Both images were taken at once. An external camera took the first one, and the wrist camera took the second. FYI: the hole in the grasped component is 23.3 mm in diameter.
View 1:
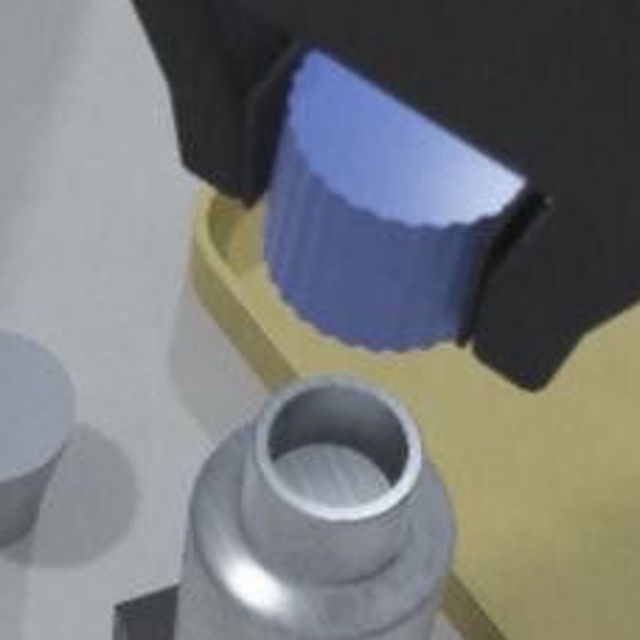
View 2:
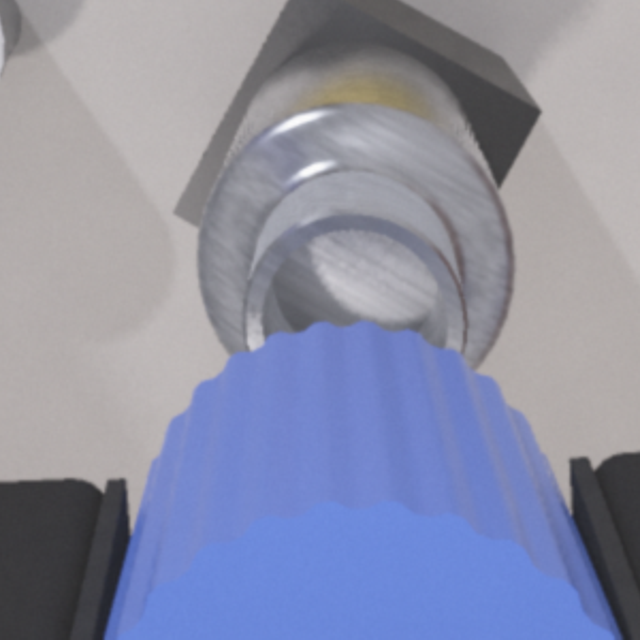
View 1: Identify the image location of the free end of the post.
[338, 445]
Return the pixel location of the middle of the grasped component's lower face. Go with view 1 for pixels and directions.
[382, 249]
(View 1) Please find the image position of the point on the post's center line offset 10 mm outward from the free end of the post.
[346, 405]
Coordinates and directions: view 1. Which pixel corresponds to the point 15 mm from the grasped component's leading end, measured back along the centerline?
[403, 174]
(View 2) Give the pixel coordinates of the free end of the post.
[354, 323]
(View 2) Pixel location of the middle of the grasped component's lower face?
[350, 535]
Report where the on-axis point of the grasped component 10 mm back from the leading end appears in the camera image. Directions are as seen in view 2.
[356, 619]
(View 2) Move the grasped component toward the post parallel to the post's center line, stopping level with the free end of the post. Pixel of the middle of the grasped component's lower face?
[353, 313]
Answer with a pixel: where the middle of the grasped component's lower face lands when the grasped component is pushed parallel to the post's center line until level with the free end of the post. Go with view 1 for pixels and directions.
[342, 440]
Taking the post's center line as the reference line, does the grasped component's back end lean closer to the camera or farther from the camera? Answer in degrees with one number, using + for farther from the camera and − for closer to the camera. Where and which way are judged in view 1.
0
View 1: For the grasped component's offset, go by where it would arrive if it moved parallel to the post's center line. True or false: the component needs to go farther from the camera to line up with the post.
False
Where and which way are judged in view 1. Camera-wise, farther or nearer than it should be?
Farther
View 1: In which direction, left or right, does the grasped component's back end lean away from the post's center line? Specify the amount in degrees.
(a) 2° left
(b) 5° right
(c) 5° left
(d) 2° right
d
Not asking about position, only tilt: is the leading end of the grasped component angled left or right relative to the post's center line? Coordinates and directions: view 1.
left
